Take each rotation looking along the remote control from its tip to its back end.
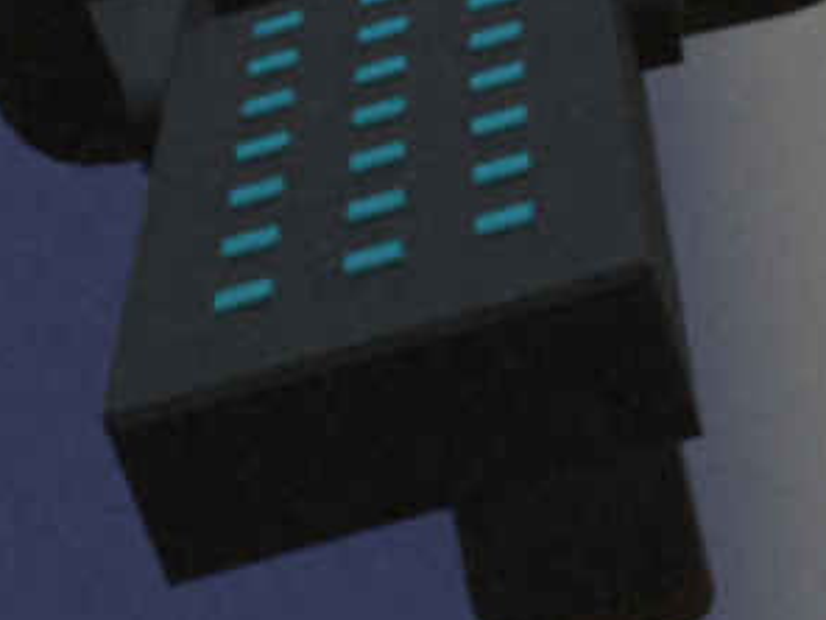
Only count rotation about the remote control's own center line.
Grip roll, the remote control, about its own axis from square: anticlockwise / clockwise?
anticlockwise
